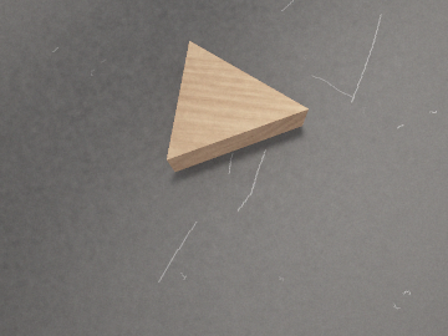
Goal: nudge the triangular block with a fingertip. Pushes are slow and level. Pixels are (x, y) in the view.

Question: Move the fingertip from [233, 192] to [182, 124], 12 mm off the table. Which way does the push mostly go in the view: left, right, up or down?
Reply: up

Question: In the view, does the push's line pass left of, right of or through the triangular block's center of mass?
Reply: Left of it

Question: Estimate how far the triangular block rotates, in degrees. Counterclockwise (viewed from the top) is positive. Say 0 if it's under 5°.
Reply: -43
